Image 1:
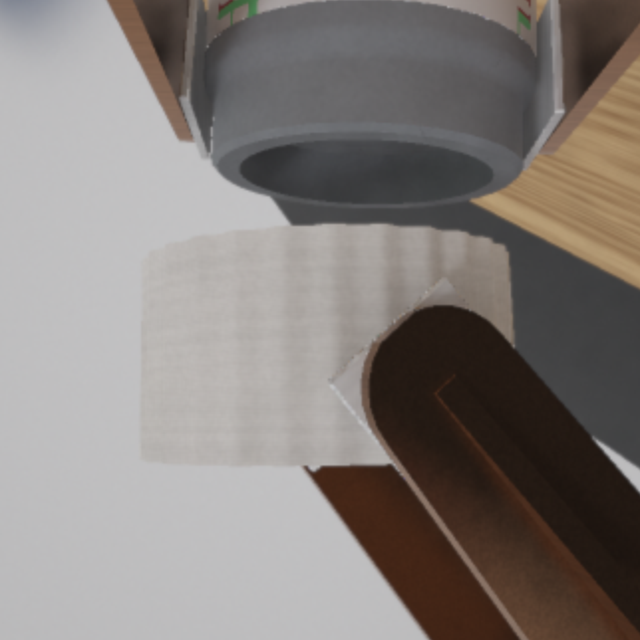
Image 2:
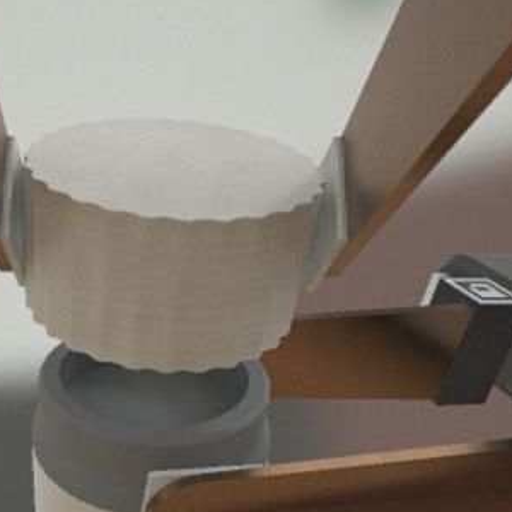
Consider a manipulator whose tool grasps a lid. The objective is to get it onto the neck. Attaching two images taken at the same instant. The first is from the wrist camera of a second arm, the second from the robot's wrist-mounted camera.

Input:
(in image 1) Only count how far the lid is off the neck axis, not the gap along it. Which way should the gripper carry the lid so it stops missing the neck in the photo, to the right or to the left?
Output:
It should carry it to the right.
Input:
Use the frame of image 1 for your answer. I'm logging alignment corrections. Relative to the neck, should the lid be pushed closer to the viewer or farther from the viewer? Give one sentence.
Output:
It should be pushed farther from the viewer.
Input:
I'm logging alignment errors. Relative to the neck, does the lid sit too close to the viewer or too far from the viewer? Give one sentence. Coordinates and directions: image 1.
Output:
It sits too close to the viewer.
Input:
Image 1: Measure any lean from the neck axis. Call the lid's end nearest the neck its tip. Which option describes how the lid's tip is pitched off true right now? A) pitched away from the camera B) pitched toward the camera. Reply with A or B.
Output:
A
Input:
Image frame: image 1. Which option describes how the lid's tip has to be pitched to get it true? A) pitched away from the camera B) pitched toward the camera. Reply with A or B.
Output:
B
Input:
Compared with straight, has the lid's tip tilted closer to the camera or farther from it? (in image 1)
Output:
Farther from the camera.
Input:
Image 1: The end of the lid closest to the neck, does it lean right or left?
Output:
It leans left.
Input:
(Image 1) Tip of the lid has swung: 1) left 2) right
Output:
1
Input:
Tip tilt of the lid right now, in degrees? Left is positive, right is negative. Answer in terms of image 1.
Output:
+3.5°
